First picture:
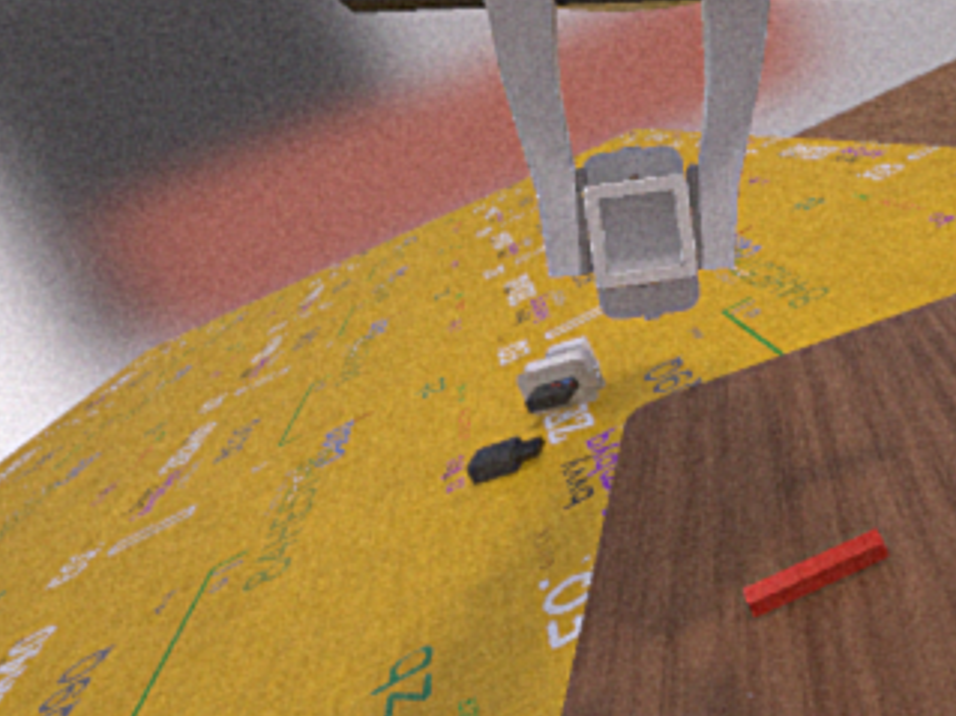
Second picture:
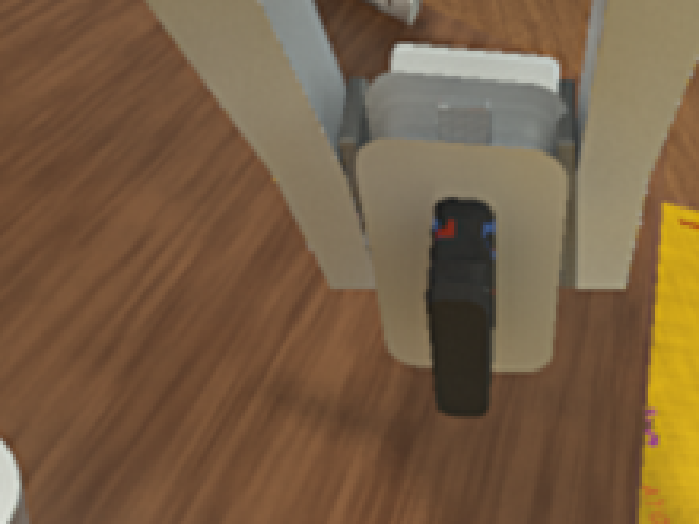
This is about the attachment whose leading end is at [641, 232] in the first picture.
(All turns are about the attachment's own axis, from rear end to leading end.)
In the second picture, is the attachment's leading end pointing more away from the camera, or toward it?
Away
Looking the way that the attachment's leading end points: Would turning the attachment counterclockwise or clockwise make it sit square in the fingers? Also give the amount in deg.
Counterclockwise, 5°
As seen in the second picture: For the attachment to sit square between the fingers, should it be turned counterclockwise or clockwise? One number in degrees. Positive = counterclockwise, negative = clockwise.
5
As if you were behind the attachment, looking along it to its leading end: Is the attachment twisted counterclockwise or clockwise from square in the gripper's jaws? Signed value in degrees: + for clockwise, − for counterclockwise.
5
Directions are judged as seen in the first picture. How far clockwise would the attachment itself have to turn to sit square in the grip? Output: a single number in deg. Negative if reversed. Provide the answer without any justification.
5
